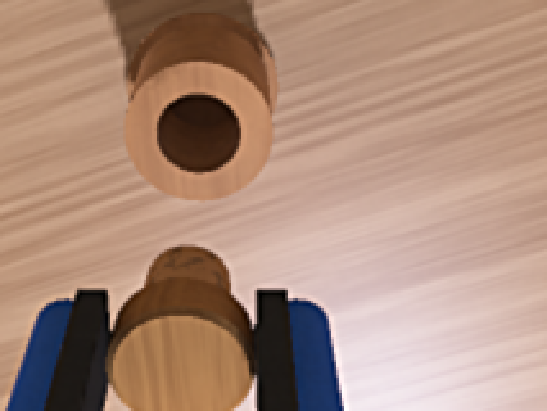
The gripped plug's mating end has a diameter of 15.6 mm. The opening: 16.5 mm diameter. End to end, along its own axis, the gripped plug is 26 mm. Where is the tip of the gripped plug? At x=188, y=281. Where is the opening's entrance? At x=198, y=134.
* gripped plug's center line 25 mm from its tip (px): x=180, y=370
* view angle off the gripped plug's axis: 31 degrees
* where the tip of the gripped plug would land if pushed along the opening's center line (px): x=195, y=199
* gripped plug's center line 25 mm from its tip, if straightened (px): x=180, y=370
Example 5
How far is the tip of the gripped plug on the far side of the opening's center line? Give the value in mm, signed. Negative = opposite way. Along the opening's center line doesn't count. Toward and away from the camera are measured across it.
+14
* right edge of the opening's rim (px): x=241, y=138
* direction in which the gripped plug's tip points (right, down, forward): [0.00, -0.47, 0.88]
